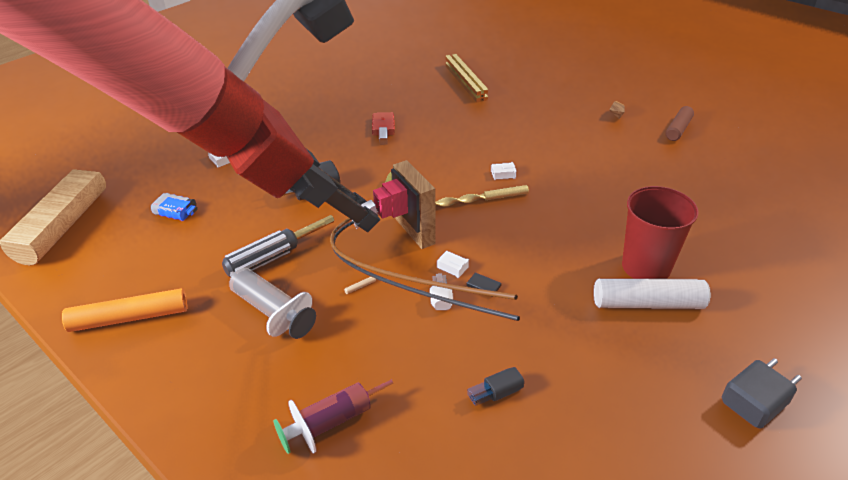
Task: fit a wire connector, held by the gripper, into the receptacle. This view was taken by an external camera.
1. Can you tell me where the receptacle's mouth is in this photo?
[377, 204]
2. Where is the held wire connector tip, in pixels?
[375, 207]
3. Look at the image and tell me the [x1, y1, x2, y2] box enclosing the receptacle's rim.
[374, 195, 380, 214]
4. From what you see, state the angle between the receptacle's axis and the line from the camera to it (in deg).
71
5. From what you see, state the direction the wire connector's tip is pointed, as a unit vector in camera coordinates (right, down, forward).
[0.85, -0.47, 0.23]
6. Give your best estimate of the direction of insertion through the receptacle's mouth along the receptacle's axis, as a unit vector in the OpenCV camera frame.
[0.86, -0.33, 0.38]
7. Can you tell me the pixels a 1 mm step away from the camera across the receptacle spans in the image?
0.4
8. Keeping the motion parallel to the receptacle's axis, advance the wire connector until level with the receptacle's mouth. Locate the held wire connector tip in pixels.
[376, 207]
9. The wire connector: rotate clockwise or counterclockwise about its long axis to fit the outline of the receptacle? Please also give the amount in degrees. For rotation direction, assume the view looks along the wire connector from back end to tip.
Unclear from this view: probably between 0 deg and 28 deg counterclockwise. I'd look again from closer, or from another side.
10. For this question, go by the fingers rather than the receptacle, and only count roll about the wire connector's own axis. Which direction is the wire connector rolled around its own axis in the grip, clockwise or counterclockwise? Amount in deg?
Can't tell exactly from this view: probably between 4 deg clockwise and 25 deg counterclockwise. A closer look or another angle would help.
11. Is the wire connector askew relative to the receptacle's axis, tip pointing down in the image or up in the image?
Up
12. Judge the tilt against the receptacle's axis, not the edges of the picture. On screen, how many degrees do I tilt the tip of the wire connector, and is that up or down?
8°, down
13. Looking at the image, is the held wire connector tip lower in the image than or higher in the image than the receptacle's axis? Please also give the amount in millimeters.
2.1 mm lower
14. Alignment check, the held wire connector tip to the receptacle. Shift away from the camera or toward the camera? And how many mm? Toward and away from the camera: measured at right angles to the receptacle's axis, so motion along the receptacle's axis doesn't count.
Unclear from this view: somewhere between 10.0 mm toward and 2.0 mm away. A closer look or another angle would help.
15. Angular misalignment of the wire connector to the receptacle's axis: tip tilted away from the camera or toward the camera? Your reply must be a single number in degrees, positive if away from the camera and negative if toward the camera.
-8
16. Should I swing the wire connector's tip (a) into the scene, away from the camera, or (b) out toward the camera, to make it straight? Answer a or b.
a
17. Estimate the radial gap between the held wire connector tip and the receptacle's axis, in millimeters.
5.5
